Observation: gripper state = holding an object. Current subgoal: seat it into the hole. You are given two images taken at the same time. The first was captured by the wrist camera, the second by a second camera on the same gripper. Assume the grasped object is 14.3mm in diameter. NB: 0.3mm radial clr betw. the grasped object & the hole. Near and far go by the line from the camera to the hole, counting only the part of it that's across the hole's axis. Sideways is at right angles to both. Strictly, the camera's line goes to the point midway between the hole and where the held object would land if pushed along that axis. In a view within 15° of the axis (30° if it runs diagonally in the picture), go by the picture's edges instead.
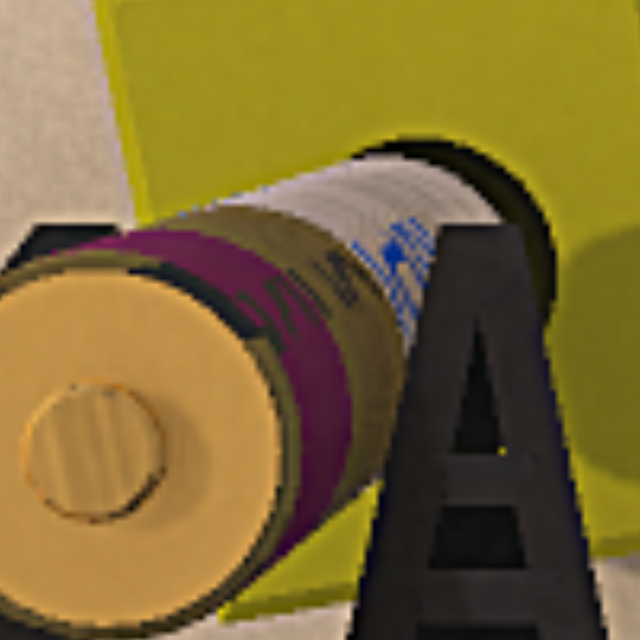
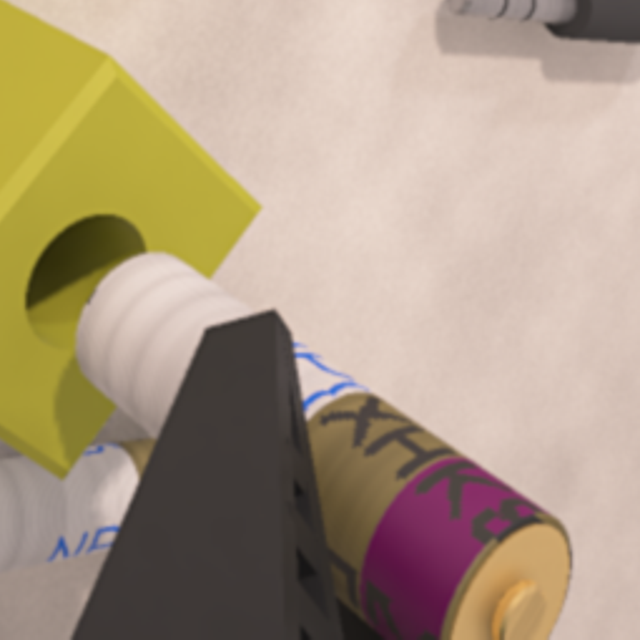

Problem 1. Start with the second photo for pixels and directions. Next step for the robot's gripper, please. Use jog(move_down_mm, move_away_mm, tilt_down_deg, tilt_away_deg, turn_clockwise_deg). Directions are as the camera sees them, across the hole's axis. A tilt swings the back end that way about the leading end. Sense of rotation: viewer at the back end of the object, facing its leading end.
jog(-0.1, 0.0, 0, 0, 0)
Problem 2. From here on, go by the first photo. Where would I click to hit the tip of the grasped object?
(386, 294)
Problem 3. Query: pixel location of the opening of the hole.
(422, 272)
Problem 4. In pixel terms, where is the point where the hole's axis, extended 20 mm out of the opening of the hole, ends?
(339, 315)
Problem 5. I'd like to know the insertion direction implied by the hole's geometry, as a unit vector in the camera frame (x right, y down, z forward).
[0.01, -0.09, 1.00]
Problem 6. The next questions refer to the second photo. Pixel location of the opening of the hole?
(88, 281)
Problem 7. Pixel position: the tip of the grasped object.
(136, 320)
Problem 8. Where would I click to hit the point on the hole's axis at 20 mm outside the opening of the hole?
(198, 366)
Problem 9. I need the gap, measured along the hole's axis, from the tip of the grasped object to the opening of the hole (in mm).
9
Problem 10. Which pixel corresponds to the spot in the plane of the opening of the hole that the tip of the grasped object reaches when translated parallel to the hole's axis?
(87, 282)
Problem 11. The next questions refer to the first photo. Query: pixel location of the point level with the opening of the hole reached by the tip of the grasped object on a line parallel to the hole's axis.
(422, 275)
